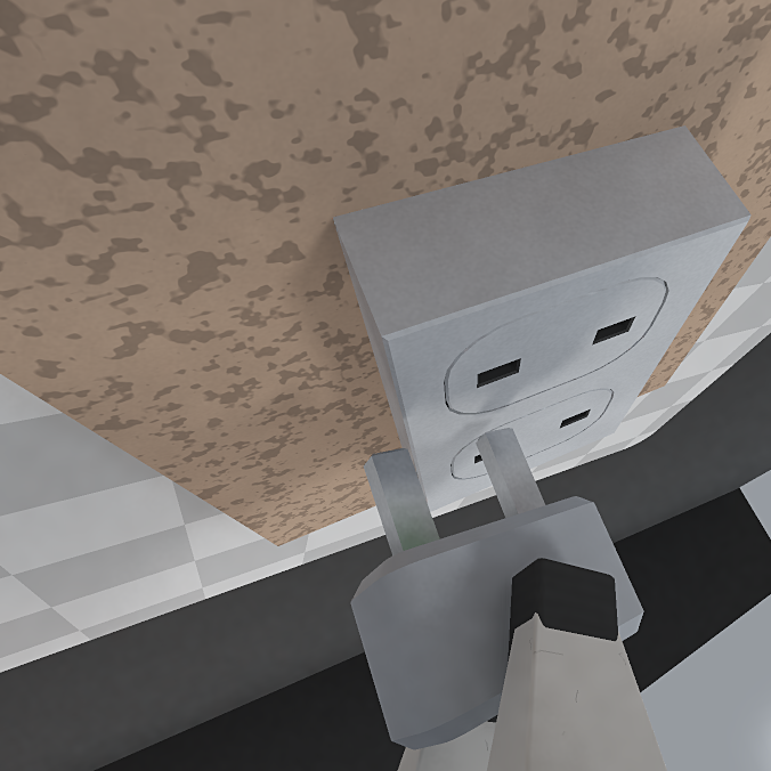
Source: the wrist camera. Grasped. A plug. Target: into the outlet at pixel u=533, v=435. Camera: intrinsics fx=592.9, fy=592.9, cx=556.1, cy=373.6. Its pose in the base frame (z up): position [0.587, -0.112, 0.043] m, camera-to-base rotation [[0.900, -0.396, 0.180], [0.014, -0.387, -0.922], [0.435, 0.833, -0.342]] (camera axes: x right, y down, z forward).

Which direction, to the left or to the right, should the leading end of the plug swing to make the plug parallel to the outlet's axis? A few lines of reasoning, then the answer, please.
Leading end at (442, 443)
30 mm back along its center line: (506, 611)
If it were straight, that would be at (512, 608)
The difference has a component of 6.8 px to the left
At about 6.43 px/mm, that's 6.8 / 6.43 = 1.1 mm
Its back end leans asin(1.1 / 30) = 2° that way, so its leading end points to the right
Final answer: left
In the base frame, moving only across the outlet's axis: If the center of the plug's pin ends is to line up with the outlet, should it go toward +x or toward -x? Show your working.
Move to the right ≈ 17.0 mm, along [1.00, 0.04, 0.00]
Move away from the viewer ≈ 32.8 mm, along [0.04, -1.00, 0.00]
x: 17.0 × 1.0 + 32.8 × 0.04 = 18.3 mm
Final answer: +x
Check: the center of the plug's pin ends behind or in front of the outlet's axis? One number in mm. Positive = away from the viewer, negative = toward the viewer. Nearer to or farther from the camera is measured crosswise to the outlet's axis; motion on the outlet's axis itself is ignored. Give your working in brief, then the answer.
Leading end at (442, 443), outlet at (533, 435)
Gap along the axis ≈ 3.4 mm
Pushed straight in, it lands at (435, 426)
Its miss has a component of 48.7 px toward the viewer
Scale that way ≈ 1.49 px/mm
Offset = 48.7 / 1.49 = 32.7 mm
Final answer: -32.7
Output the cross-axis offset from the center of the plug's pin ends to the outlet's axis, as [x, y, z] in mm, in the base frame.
[18.5, -32.0, 0.0]
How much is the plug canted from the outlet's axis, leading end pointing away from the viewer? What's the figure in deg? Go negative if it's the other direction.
-1
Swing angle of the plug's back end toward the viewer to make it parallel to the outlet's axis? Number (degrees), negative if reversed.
1
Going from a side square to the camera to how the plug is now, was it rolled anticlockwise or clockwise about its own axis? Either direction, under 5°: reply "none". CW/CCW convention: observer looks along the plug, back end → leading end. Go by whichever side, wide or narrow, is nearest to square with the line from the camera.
clockwise
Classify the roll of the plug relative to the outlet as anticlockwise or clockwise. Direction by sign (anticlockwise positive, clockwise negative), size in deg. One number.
-27
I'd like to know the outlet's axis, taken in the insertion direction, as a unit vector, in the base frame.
[0.00, 0.00, -1.00]
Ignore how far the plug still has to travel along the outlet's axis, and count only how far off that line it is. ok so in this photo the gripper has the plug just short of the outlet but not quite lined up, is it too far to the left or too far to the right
too far to the left
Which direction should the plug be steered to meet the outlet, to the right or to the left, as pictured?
It should be steered to the right.
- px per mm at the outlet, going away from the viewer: 1.2
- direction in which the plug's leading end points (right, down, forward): [-0.40, -0.85, 0.33]
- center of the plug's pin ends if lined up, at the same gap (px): (539, 448)
